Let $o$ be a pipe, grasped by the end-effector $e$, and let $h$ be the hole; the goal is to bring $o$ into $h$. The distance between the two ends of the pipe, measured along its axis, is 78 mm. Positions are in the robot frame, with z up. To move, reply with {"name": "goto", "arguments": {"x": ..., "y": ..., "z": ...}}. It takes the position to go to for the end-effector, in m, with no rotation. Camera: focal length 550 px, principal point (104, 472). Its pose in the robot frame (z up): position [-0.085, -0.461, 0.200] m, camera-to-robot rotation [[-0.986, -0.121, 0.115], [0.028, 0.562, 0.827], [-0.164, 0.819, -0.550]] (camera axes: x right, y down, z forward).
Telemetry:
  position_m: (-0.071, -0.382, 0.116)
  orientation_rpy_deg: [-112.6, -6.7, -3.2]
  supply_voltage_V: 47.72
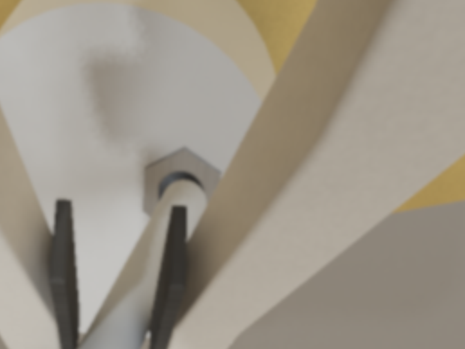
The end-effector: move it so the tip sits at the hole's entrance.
{"name": "goto", "arguments": {"x": -0.069, "y": -0.372, "z": 0.094}}
